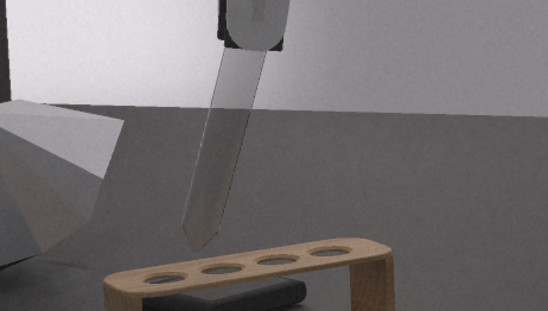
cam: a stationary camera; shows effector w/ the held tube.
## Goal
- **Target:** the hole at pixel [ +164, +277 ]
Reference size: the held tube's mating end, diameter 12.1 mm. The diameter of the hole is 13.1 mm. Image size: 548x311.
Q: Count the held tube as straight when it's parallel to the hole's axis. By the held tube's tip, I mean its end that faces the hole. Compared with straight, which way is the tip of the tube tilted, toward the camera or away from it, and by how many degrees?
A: Away from the camera, 33°
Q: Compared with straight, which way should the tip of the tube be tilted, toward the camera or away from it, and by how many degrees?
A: Toward the camera, 33°
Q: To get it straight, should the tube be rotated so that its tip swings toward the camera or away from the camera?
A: Toward the camera
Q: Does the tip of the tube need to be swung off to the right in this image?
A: Yes.
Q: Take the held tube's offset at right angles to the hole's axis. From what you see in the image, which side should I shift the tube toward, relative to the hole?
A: The left
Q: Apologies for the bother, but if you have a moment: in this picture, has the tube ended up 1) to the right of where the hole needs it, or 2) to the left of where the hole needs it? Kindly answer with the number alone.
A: 1
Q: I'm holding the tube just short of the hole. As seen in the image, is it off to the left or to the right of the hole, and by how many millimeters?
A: To the right, 10 mm
